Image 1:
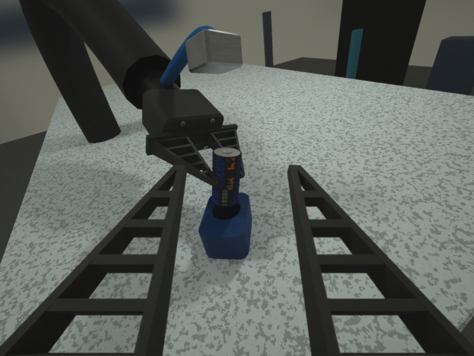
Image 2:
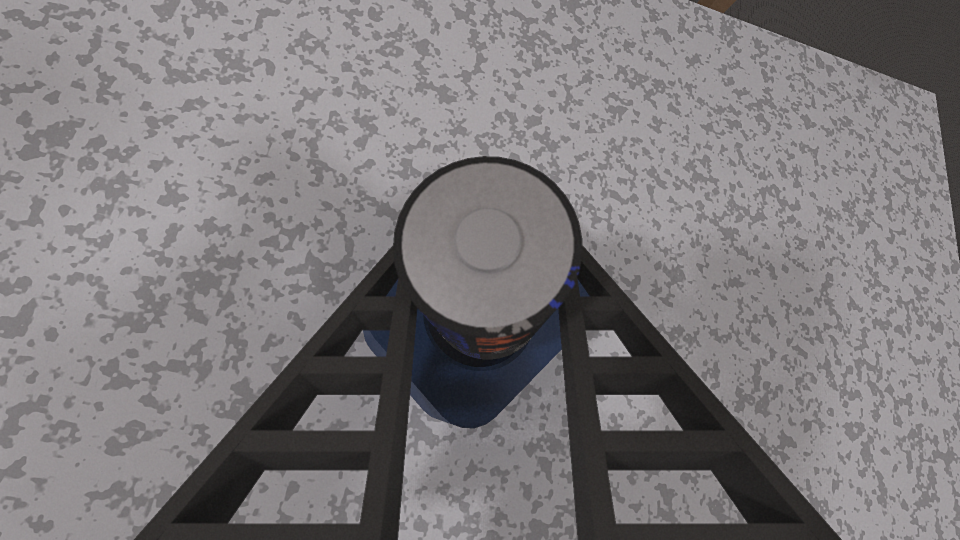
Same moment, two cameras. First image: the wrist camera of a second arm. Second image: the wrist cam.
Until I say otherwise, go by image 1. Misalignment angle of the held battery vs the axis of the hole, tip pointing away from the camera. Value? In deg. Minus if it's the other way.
-8
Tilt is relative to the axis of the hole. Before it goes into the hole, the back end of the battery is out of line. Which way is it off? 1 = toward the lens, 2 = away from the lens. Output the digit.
2
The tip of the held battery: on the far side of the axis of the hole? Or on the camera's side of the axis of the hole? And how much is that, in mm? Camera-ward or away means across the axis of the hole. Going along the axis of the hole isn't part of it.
0.5 mm to the far side
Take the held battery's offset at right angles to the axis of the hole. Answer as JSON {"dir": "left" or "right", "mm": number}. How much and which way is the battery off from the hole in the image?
{"dir": "right", "mm": 1.0}
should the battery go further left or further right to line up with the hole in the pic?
further left
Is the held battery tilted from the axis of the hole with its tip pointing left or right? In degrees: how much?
13° left
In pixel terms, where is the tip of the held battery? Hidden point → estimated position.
x=225, y=199
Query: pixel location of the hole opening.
x=226, y=208
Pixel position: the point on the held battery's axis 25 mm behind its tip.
x=226, y=177
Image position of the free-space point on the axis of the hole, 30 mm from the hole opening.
x=220, y=185
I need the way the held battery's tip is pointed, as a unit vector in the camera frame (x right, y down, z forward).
[-0.06, 0.90, 0.44]
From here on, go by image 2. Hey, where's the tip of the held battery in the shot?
x=487, y=304
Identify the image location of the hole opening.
x=480, y=312
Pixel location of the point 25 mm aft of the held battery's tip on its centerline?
x=487, y=281
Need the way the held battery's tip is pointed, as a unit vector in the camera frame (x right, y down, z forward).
[0.00, 0.24, 0.97]
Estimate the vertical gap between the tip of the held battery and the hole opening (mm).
11.2
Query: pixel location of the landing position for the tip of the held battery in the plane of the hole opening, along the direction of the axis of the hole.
x=476, y=311
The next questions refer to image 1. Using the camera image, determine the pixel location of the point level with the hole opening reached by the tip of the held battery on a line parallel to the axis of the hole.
x=226, y=208
